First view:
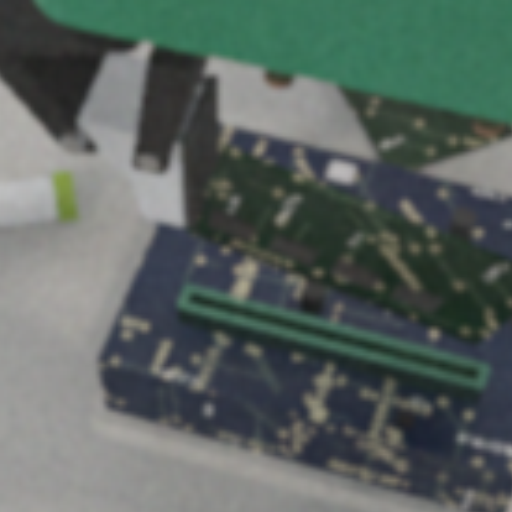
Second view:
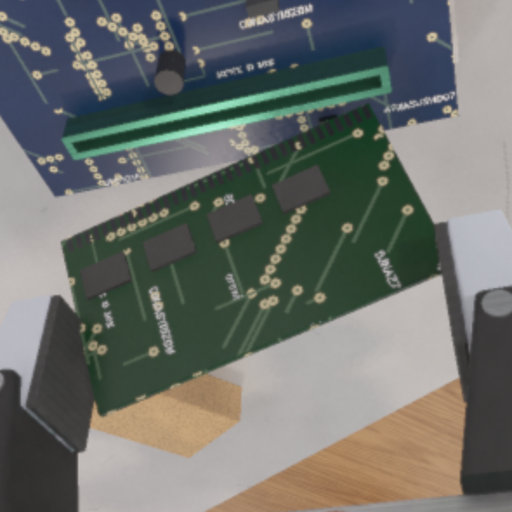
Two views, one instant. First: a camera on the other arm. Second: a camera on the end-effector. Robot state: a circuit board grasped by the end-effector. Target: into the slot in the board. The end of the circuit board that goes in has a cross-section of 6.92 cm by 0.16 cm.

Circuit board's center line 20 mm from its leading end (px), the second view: (239, 251)
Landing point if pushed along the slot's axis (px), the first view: (328, 334)
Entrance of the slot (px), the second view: (220, 116)
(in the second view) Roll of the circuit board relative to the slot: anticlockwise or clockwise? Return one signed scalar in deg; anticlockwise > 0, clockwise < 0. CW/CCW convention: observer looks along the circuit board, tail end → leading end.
2
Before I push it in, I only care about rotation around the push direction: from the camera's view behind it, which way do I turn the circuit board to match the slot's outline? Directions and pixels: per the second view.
Clockwise
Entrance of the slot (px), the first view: (331, 335)
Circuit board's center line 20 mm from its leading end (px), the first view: (360, 255)
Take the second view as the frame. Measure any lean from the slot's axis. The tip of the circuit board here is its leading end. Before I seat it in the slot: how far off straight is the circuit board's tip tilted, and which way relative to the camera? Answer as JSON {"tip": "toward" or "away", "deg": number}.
{"tip": "toward", "deg": 4}
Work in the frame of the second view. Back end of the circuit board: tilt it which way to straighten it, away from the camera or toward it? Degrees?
Toward the camera, 4°
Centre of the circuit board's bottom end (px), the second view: (211, 175)
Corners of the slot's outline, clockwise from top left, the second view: (71, 142), (380, 74), (382, 87), (77, 153)
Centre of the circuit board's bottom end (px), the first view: (333, 287)
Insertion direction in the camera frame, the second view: [0.03, -0.80, 0.60]
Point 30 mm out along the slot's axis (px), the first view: (340, 257)
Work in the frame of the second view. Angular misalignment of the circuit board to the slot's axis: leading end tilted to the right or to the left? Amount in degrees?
19° left
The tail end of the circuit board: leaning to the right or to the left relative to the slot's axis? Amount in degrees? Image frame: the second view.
19° right
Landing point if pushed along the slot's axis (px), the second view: (216, 116)
